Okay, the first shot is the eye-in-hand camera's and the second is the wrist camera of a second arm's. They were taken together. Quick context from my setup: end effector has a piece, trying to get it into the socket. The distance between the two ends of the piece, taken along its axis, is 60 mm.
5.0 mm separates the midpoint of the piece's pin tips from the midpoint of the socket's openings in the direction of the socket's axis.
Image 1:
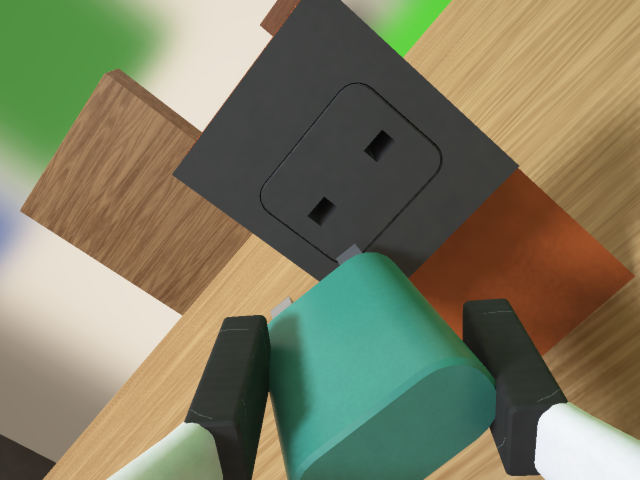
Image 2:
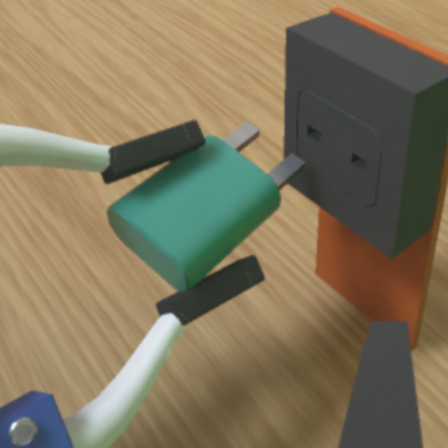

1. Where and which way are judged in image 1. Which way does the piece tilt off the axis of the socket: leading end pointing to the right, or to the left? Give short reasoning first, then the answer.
Leading end at (316, 281)
50 mm back along its center line: (377, 406)
If it were straight, that would be at (322, 415)
The difference has a component of 56.2 px to the right
At about 5.75 px/mm, that's 56.2 / 5.75 = 9.8 mm
Its back end leans asin(9.8 / 50) = 11° that way, so its leading end points to the left
Answer: Left
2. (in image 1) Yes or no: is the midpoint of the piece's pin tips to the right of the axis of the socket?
No
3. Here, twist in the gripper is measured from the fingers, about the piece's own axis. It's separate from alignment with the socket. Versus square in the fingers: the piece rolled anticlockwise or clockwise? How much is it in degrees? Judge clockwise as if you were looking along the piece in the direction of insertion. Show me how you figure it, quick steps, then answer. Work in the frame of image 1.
Across its leading end, its midline runs from (274, 314) to (358, 248)
Square in the fingers, that would run from (263, 292) to (367, 271)
So it's rolled about 31° anticlockwise
Answer: Anticlockwise, 31°
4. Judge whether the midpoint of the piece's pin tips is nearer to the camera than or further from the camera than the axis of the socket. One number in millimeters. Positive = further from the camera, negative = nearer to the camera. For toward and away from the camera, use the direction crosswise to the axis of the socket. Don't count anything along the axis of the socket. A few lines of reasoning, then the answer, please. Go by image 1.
Image 1: leading end at (316, 281), socket at (350, 179)
Image 2: leading end at (276, 143), socket at (336, 147)
Let g be the gap along the axis, d the offset away from image 1's camera, and s the offset to the right in image 1
s ≈ -12.1 mm
In image 1 it looks 23.0 mm out along the axis: 0.29 g + 0.94 d + 0.15 s = 23.0
In image 2 it looks 18.9 mm out along the axis: 0.8 g + 0.6 d - 0.01 s = 18.9
Solving: g = 4.8 mm, d = 24.9 mm
Answer: +24.9
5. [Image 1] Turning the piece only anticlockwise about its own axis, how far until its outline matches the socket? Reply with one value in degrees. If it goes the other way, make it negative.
+14
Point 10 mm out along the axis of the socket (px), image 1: (353, 191)
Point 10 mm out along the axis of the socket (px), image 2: (314, 159)
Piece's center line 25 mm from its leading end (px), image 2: (227, 183)
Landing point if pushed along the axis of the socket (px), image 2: (286, 138)
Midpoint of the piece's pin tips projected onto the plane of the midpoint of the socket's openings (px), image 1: (316, 273)
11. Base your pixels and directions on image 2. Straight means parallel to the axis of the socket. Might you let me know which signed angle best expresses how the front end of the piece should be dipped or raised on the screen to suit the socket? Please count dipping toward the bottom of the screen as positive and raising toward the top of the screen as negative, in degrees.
+11°
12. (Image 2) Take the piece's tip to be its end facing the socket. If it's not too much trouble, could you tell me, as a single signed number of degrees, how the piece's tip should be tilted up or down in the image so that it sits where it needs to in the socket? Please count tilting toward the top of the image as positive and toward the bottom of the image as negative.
-11°
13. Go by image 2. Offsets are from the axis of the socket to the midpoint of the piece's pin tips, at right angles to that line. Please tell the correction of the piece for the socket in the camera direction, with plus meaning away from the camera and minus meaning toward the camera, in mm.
-25.3 mm
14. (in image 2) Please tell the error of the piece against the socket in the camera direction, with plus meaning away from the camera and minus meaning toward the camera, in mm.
+25.3 mm
